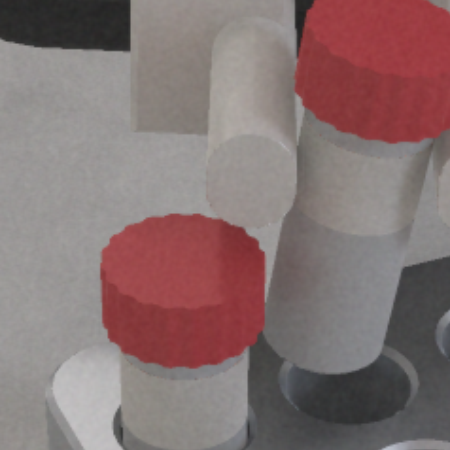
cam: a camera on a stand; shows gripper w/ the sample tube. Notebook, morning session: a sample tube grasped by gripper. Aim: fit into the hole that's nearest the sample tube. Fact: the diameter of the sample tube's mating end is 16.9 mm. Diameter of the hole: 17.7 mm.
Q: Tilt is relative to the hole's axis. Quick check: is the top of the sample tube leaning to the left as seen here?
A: No.

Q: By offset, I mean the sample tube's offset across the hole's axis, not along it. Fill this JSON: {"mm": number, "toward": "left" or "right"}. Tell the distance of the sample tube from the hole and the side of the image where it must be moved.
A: {"mm": 4.1, "toward": "right"}
